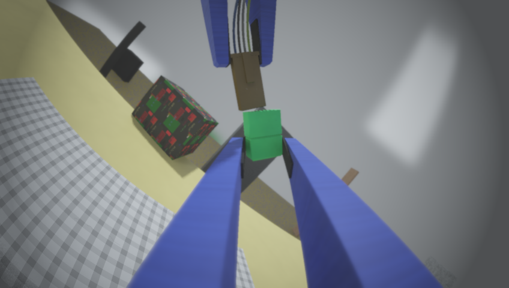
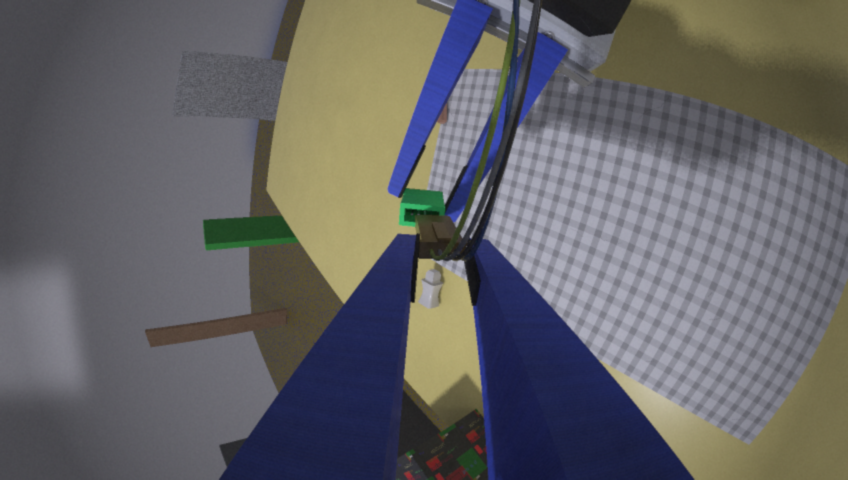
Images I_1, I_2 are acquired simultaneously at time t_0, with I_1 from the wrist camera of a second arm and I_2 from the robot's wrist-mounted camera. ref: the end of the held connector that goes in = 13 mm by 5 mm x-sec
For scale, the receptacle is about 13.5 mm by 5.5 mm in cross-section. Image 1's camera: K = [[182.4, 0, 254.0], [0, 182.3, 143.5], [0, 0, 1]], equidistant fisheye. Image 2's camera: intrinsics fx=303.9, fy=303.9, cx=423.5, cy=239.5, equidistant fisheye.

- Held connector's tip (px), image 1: (252, 108)
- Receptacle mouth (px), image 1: (261, 110)
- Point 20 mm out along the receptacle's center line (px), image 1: (258, 71)
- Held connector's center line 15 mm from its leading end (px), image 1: (247, 78)
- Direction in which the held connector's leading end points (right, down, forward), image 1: [0.16, 0.94, 0.30]
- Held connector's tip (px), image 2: (432, 221)
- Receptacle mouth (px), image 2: (421, 216)
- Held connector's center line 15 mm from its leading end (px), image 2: (437, 235)
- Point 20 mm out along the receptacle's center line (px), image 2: (419, 237)
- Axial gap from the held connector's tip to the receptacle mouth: 1.5 mm
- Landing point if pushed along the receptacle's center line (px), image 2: (432, 219)
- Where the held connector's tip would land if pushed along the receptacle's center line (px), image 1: (252, 111)
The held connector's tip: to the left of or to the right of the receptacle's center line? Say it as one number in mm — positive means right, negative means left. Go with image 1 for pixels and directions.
-4.3
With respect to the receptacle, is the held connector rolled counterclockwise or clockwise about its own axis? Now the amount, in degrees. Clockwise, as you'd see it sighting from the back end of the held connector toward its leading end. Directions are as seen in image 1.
Counterclockwise, 2°
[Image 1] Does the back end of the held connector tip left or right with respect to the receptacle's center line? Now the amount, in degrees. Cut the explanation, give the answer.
Left, 5°
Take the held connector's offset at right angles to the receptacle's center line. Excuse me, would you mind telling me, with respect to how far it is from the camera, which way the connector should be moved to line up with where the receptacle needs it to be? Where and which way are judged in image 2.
Nearer the camera
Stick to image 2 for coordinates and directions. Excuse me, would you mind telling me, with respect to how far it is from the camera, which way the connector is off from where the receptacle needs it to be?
Too far from the camera
